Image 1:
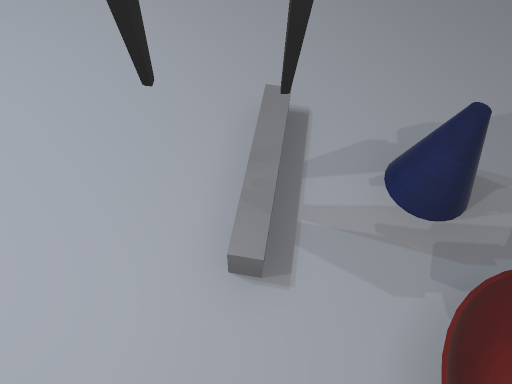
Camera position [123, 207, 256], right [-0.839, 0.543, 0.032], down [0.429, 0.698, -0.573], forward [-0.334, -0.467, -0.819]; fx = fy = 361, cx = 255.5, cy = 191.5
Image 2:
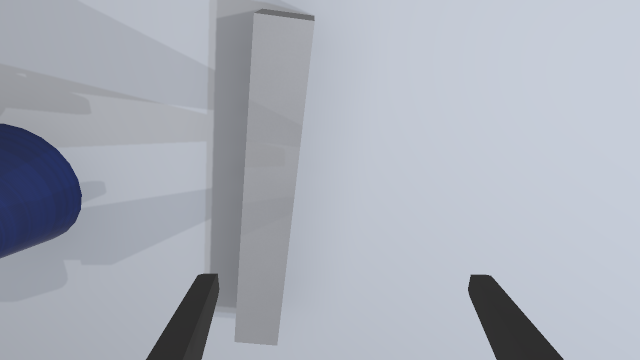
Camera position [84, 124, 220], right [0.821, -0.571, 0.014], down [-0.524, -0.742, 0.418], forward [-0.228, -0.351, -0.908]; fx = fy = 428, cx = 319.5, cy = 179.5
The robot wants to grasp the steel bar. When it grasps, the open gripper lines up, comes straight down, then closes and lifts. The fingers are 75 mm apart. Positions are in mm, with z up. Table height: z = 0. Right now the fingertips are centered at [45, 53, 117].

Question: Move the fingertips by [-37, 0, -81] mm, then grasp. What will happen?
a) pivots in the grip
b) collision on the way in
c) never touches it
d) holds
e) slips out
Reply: c
